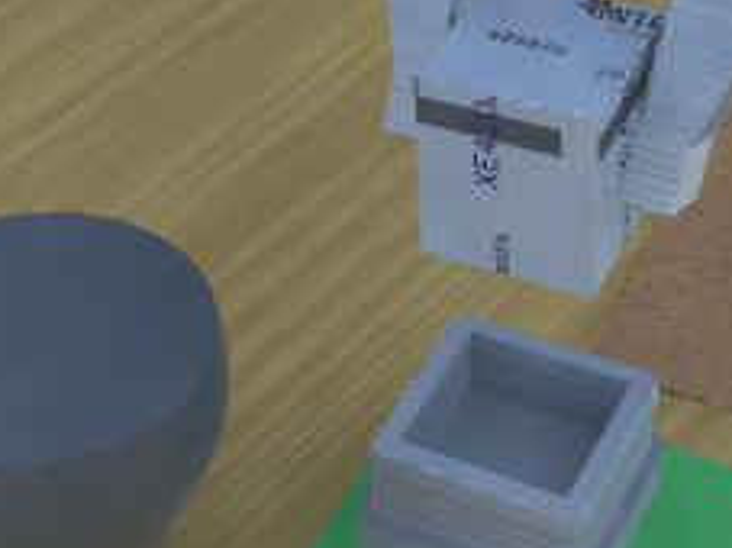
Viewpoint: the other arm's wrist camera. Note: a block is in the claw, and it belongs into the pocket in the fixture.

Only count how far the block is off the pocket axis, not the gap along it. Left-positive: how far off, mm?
-1.4 mm
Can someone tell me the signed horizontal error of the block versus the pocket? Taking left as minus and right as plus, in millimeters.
+1.4 mm
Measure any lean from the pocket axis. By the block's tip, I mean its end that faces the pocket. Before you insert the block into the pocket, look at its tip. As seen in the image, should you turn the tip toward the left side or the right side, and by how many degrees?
The left side, 3 degrees
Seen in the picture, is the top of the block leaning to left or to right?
left
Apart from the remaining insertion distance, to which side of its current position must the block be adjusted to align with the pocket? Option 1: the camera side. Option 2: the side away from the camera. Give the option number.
1
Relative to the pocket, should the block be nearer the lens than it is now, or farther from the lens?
Nearer
